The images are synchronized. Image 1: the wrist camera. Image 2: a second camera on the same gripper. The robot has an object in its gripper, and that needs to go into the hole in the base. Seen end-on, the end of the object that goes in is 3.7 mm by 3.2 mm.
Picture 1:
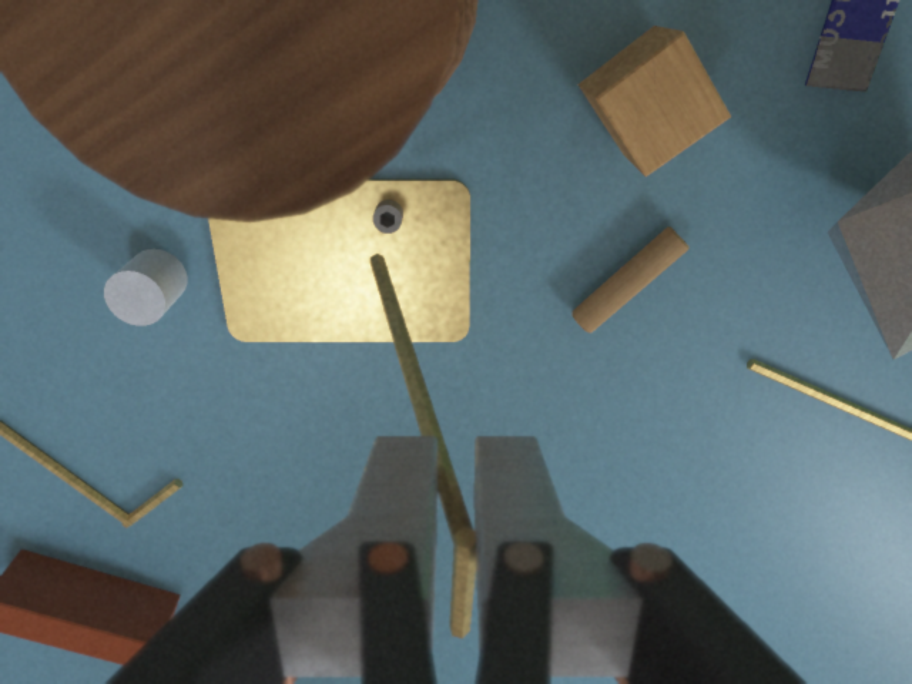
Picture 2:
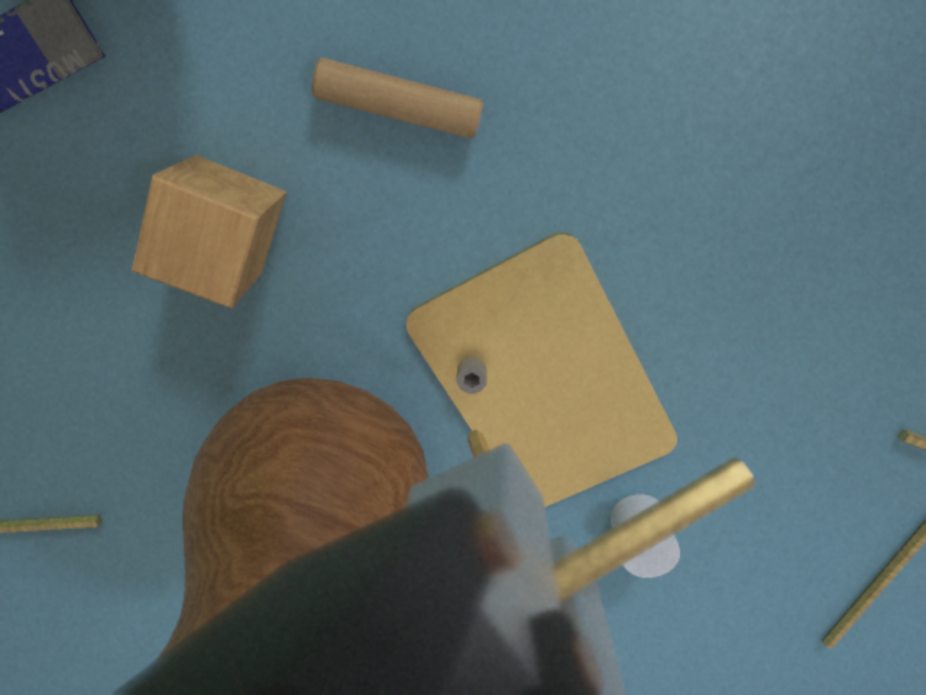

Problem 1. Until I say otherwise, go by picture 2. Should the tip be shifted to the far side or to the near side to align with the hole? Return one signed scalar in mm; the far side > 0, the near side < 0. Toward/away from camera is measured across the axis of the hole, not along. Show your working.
Picture 2: tip at (475, 437), hole at (471, 380)
Picture 1: tip at (376, 259), hole at (387, 219)
Let g be the gap along the axis, d the offset away from picture 2's camera, and s the offset to the right in picture 2
s ≈ 0.7 mm
In picture 2 it looks 12.6 mm out along the axis: 0.47 g + 0.88 d = 12.6
In picture 1 it looks 0.3 mm across the axis (right is positive): -0.98 d - 0.18 s = 0.3
Solving: g = 27.6 mm, d = -0.4 mm
Answer: 0.4
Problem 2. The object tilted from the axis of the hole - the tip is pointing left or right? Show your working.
Tip at (475, 437)
10 mm back along its center line: (479, 448)
If it were straight, that would be at (475, 463)
The difference has a component of 3.9 px right
At about 4.82 px/mm, that's 3.9 / 4.82 = 0.8 mm
Its rear end leans asin(0.8 / 10) = 5° that way, so its tip points left
Answer: left
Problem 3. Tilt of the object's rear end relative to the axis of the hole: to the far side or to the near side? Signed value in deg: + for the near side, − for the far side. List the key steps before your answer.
If it were straight, the object would be seen about 33° from end-on
It's seen about 14° from end-on
Its rear end leans 33 - 14 = 19° to the near side, so its tip points to the far side
Answer: 19
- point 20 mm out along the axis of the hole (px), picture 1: (379, 245)
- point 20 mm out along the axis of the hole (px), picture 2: (472, 421)
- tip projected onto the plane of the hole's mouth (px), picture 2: (474, 379)
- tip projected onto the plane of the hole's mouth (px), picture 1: (387, 222)
